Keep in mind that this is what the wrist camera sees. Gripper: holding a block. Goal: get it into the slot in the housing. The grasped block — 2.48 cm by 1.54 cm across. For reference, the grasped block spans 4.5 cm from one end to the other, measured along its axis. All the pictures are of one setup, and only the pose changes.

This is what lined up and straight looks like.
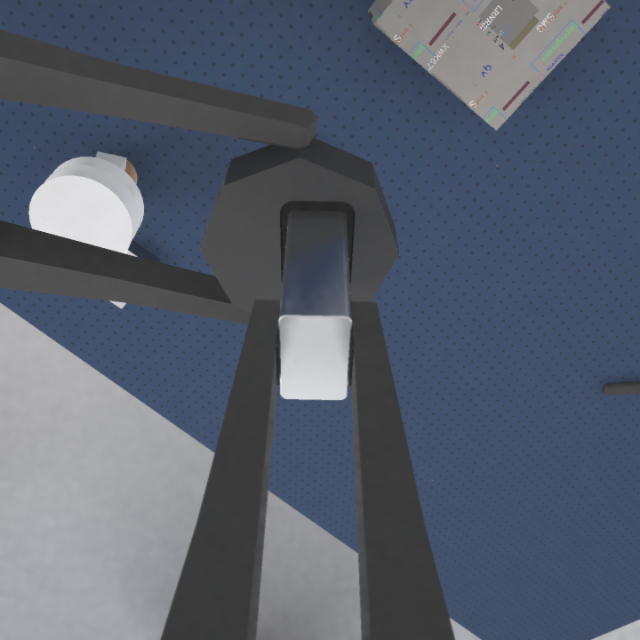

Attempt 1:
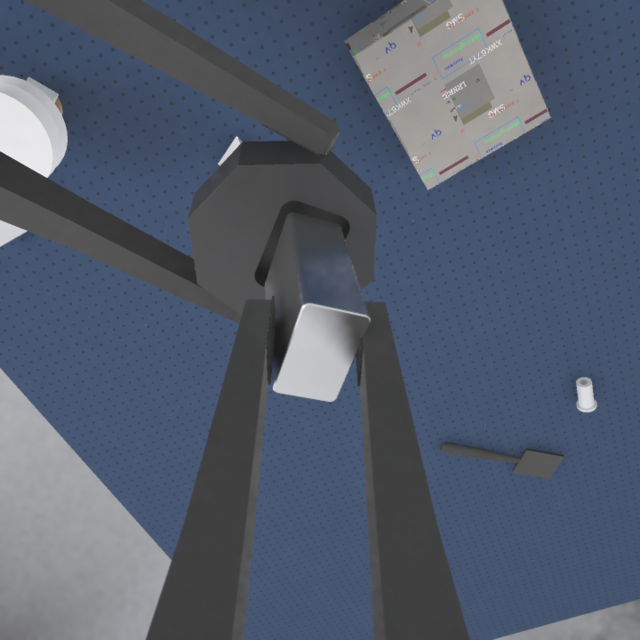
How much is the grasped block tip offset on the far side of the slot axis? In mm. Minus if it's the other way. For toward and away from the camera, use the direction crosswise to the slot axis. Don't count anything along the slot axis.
-0.5
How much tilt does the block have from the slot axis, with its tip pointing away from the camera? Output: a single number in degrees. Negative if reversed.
+3

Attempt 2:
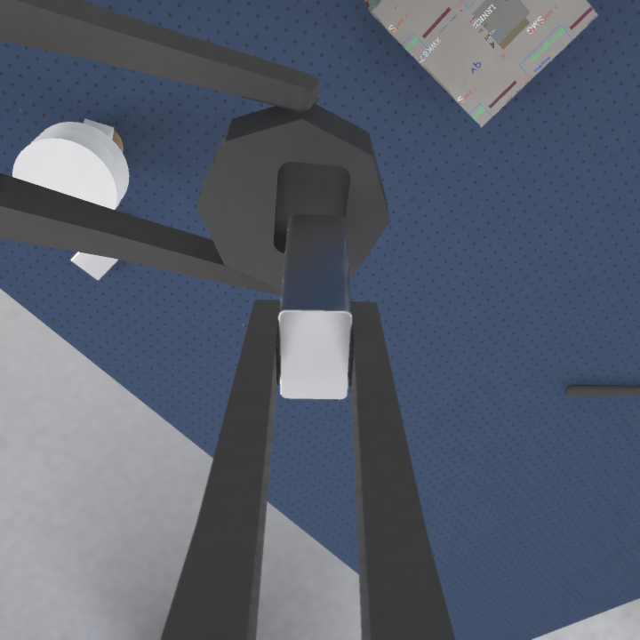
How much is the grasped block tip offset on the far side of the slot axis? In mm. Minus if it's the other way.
+6.9
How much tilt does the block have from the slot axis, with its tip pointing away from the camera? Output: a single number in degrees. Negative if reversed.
+3

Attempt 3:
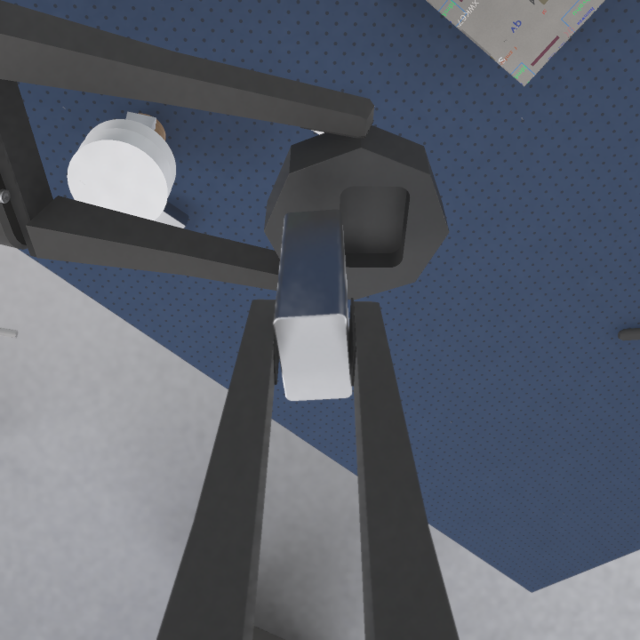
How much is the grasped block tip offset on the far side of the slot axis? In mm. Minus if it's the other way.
-5.0
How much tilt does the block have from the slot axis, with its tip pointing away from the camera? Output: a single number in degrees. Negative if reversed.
+6

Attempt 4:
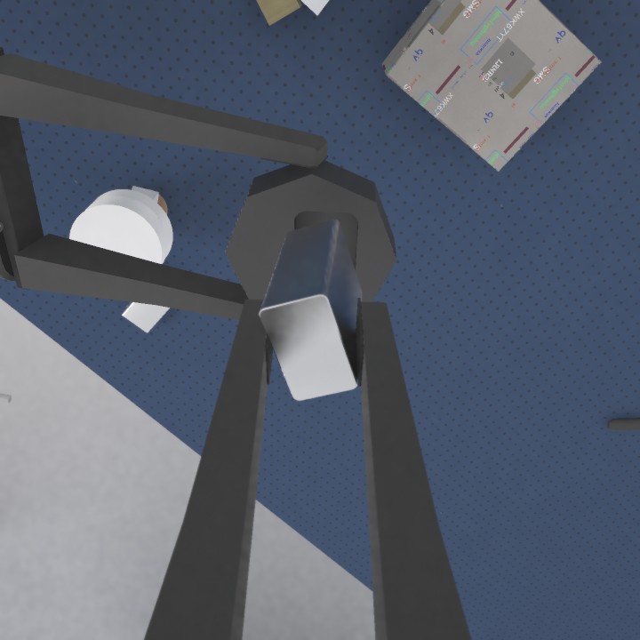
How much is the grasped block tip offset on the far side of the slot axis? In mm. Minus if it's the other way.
-9.9
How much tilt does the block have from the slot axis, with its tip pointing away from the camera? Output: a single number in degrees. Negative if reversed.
+5

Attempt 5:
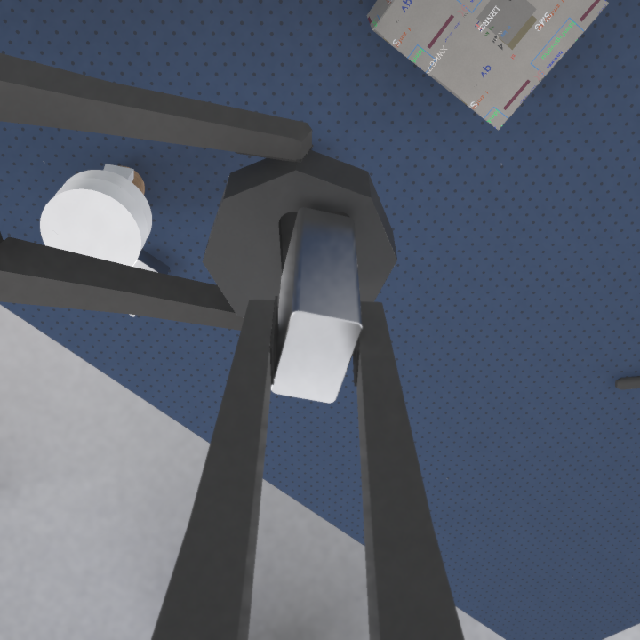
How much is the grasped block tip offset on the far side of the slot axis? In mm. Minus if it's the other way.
-3.9
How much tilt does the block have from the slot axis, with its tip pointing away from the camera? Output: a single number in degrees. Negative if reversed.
0

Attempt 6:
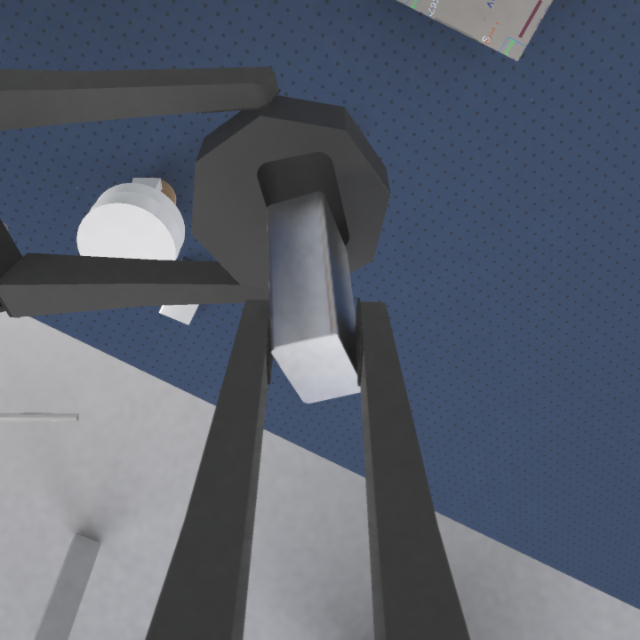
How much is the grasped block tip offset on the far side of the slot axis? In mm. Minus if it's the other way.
+5.1
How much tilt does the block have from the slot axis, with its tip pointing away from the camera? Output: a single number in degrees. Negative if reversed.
-13

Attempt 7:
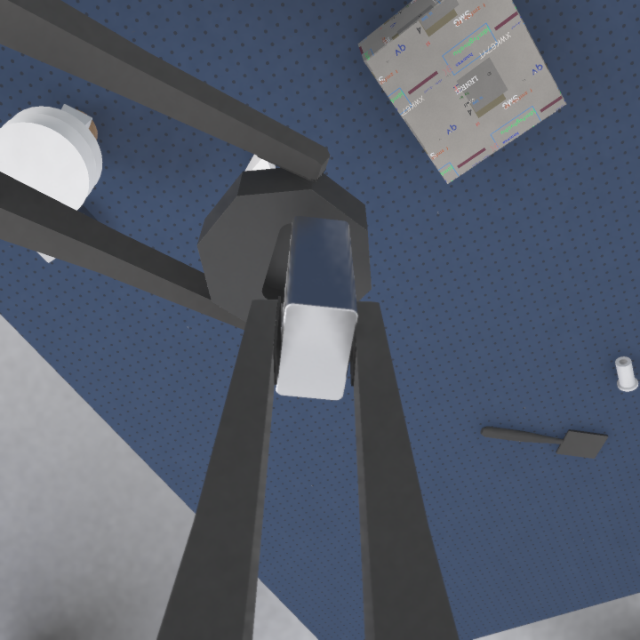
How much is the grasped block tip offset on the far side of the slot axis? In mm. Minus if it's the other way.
-12.9
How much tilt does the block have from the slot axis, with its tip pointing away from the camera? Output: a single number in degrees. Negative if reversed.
+6
